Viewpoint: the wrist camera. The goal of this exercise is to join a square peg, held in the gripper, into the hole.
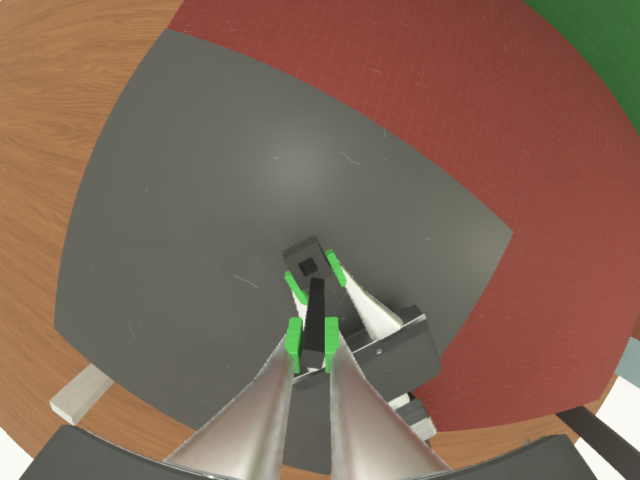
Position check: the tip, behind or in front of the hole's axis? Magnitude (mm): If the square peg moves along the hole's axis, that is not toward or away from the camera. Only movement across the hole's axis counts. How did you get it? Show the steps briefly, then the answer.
Tip at [317, 284], hole at [308, 267]
Gap along the axis ≈ 3.8 mm
Pushed straight in, it lands at [316, 282]
Its miss has a component of 16.6 px away from the viewer
Scale that way ≈ 1.35 px/mm
Offset = 16.6 / 1.35 = 12.3 mm
Final answer: behind, 12.3 mm

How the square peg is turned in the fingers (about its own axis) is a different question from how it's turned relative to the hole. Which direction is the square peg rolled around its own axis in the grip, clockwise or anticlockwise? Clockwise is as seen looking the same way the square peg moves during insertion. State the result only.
clockwise

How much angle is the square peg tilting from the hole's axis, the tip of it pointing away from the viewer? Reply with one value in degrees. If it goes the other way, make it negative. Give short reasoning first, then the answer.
Tip at [317, 284]
50 mm back along its center line: [314, 322]
If it were straight, that would be at [324, 316]
The difference has a component of 4.0 px away from the viewer
At about 1.68 px/mm, that's 4.0 / 1.68 = 2.4 mm
Its back end leans asin(2.4 / 50) = 3° that way, so its tip points toward the viewer
Final answer: -3

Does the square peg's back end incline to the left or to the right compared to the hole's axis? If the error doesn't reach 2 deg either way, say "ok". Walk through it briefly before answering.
Tip at [317, 284]
50 mm back along its center line: [314, 322]
If it were straight, that would be at [324, 316]
The difference has a component of 11.0 px to the left
At about 1.92 px/mm, that's 11.0 / 1.92 = 5.7 mm
Its back end leans asin(5.7 / 50) = 7° that way, so its tip points to the right
Final answer: left
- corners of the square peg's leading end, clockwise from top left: [311, 276], [325, 279], [322, 292], [308, 289]
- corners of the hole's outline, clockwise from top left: [297, 264], [311, 256], [319, 270], [305, 277]
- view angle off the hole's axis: 16 deg
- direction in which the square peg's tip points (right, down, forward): [0.02, -0.24, 0.97]
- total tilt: 7 deg
